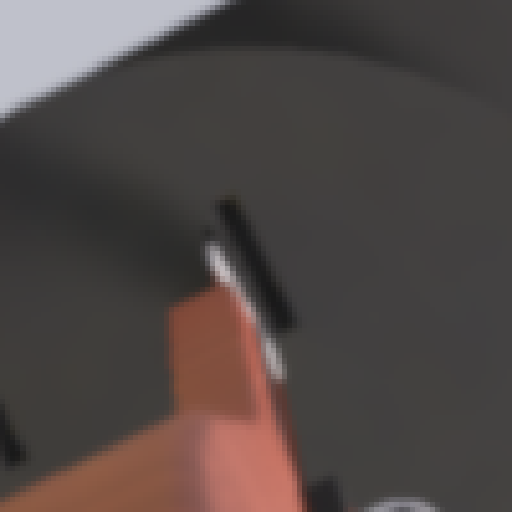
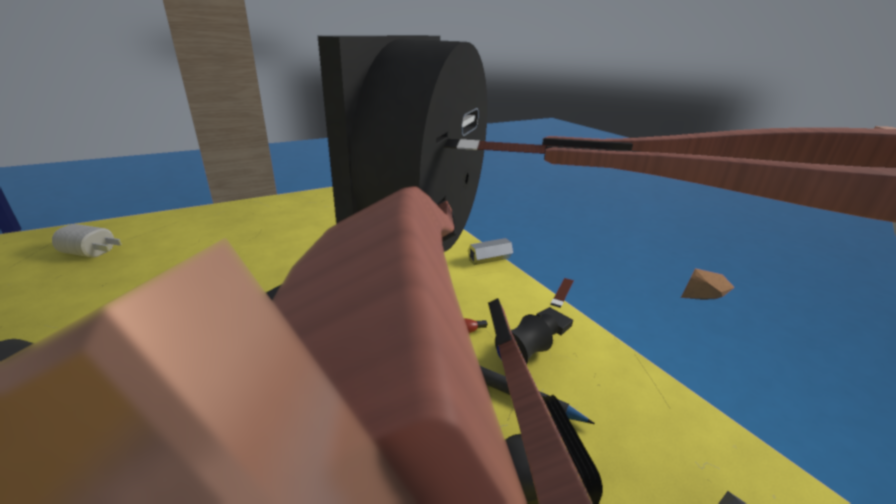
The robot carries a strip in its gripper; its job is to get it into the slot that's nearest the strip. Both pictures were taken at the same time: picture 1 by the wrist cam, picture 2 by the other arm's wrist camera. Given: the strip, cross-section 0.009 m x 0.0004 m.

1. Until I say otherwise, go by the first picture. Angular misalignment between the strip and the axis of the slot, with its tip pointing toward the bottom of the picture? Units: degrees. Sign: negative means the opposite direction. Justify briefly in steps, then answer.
Tip at x=237, y=282
10 mm back along its center line: x=245, y=324
If it were straight, that would be at x=230, y=296
The difference has a component of 27.5 px toward the bottom of the picture
At about 15.15 px/mm, that's 27.5 / 15.15 = 1.8 mm
Its tail end leans asin(1.8 / 10) = 10° that way, so its tip points toward the top of the picture
Final answer: -10
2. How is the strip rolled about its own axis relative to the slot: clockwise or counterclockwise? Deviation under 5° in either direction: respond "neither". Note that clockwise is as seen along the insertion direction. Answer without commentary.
neither
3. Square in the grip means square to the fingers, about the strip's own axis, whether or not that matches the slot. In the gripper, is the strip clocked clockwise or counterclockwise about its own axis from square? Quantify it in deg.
2° counterclockwise
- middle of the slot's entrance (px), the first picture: x=254, y=264
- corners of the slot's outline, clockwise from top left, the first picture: x=212, y=205, x=231, y=195, x=295, y=324, x=276, y=333
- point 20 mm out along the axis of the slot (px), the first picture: x=242, y=293
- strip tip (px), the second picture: x=445, y=143
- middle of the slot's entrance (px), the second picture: x=442, y=138
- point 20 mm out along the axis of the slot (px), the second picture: x=505, y=145
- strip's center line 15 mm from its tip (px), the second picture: x=494, y=146
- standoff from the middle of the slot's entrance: 1.1 mm
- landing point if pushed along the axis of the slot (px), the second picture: x=442, y=142
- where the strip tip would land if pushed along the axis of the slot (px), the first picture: x=238, y=280
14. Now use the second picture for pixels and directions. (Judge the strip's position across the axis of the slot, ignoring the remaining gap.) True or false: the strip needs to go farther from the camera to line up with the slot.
False
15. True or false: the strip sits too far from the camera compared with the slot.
True
